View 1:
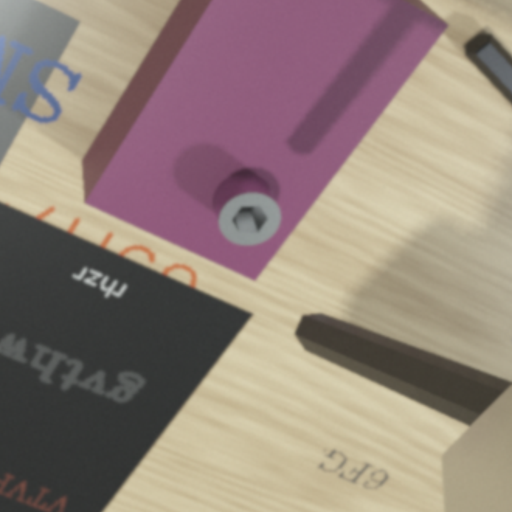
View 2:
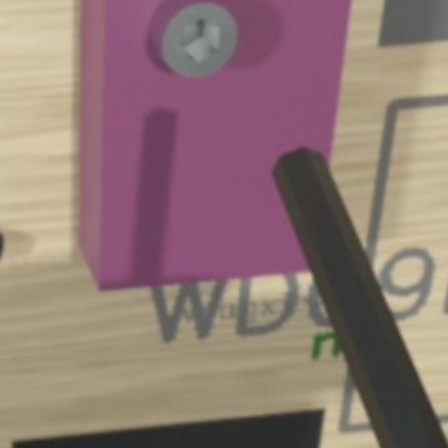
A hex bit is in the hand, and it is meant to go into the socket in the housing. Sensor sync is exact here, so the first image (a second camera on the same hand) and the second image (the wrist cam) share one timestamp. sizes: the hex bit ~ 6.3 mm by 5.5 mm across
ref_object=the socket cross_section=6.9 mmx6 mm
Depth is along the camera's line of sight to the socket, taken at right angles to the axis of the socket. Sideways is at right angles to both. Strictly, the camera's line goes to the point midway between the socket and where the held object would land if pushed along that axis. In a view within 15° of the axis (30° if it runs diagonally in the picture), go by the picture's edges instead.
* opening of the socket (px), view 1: (249, 219)
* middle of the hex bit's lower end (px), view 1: (311, 331)
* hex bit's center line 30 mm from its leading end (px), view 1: (430, 379)
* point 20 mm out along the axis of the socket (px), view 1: (272, 281)
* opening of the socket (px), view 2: (199, 40)
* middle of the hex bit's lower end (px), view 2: (295, 160)
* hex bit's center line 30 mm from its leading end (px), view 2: (388, 384)
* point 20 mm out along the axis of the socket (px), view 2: (246, 82)
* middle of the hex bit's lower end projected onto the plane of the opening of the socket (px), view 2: (197, 65)
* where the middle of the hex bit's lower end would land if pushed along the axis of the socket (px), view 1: (261, 203)
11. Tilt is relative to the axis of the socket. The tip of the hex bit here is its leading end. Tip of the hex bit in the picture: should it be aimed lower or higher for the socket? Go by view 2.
lower
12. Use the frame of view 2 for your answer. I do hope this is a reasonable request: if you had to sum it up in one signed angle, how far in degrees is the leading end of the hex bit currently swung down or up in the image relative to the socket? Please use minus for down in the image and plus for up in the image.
+29°
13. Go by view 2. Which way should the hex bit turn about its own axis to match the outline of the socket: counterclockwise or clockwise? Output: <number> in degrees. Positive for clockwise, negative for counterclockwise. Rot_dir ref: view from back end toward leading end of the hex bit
-1
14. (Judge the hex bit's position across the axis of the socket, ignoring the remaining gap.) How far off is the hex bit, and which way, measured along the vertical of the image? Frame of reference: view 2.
4.0 mm toward the bottom
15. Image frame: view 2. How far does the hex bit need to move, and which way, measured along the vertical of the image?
4.0 mm toward the top
